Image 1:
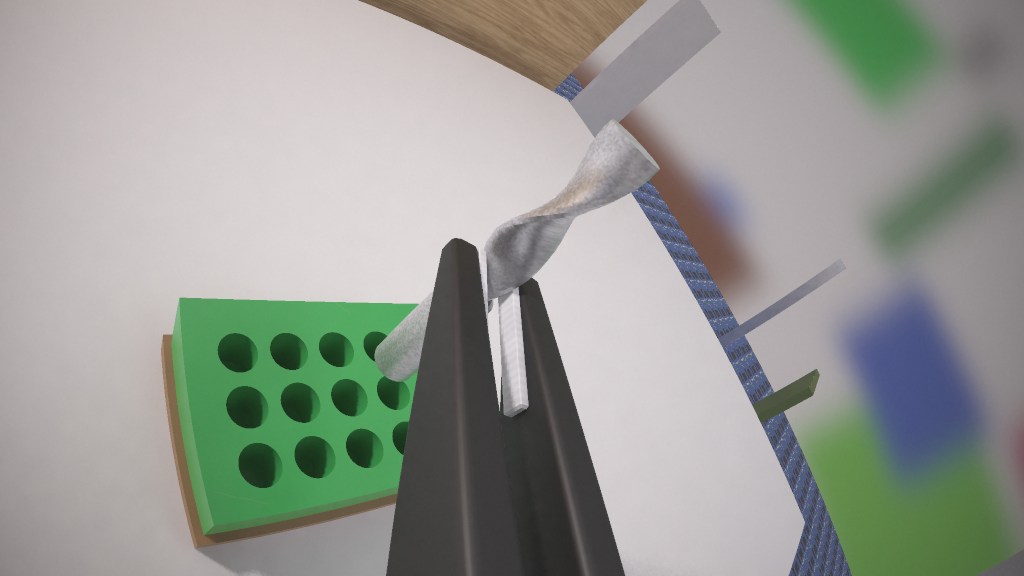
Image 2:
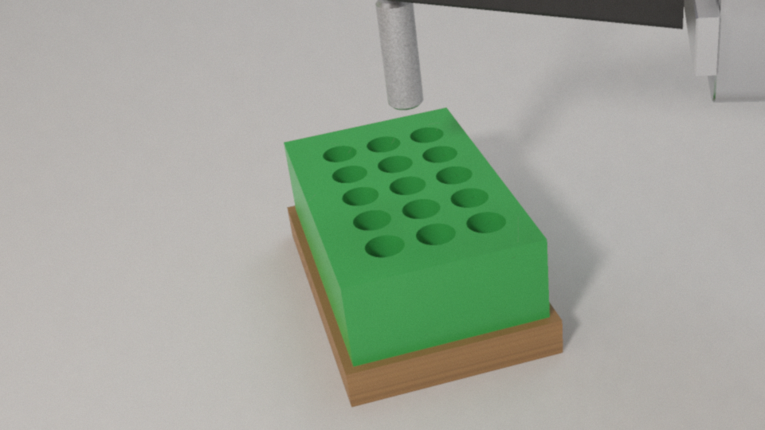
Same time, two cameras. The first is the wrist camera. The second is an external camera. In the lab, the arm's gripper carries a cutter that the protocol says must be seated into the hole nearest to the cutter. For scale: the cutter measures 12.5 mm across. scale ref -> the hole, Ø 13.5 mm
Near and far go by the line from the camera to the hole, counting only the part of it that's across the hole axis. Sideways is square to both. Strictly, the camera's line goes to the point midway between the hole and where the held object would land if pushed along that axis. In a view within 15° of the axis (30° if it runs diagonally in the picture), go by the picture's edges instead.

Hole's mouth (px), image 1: (349, 397)
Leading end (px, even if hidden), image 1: (392, 362)
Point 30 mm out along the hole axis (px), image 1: (390, 359)
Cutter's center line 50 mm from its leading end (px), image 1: (507, 258)
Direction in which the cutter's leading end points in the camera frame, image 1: [-0.64, 0.54, 0.55]
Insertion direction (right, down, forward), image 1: [-0.64, 0.53, 0.55]
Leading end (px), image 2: (406, 104)
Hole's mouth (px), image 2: (407, 185)
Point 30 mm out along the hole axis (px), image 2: (399, 112)
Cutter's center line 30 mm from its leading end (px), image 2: (396, 22)
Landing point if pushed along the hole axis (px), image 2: (415, 186)
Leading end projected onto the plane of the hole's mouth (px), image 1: (346, 404)

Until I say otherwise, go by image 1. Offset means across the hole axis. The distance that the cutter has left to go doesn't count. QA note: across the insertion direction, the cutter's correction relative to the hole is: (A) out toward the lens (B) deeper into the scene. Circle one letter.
B

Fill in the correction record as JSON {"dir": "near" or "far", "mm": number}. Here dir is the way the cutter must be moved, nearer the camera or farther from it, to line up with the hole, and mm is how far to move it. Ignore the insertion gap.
{"dir": "far", "mm": 2.9}

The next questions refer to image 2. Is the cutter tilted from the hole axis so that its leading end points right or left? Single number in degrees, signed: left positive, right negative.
0
